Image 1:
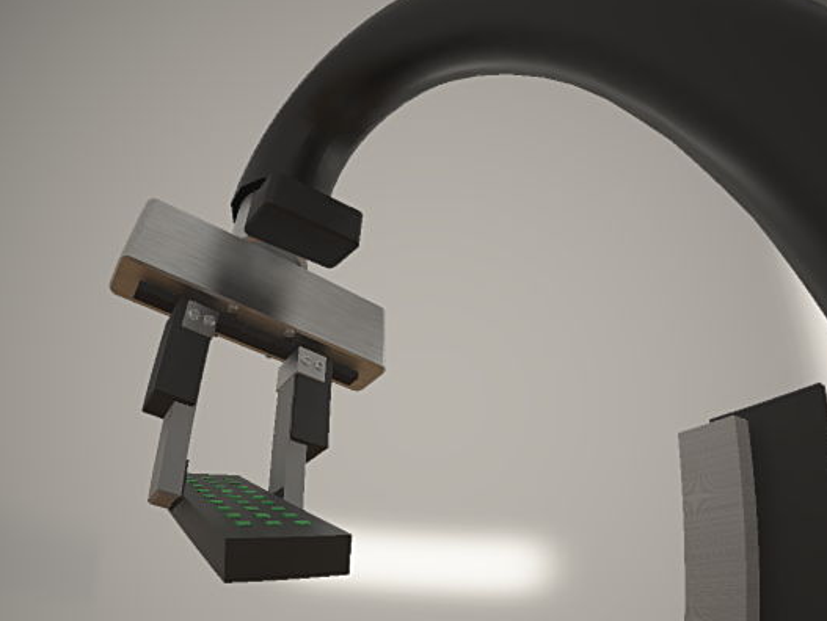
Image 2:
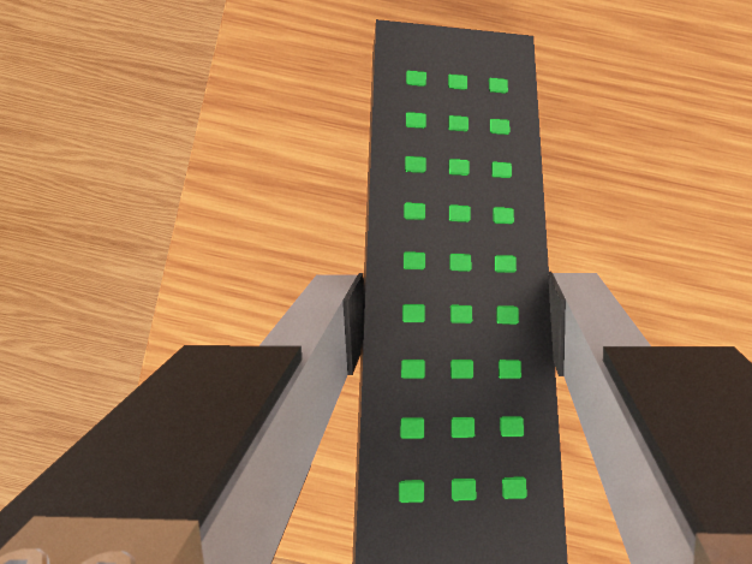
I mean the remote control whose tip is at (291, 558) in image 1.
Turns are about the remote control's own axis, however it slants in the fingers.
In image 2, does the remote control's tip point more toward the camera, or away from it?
Away

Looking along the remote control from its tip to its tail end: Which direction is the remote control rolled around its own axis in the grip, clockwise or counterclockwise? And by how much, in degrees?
Counterclockwise, 13.3°

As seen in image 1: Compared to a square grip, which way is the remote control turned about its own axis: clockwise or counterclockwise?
Counterclockwise

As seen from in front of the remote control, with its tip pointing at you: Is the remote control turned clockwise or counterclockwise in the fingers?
Counterclockwise
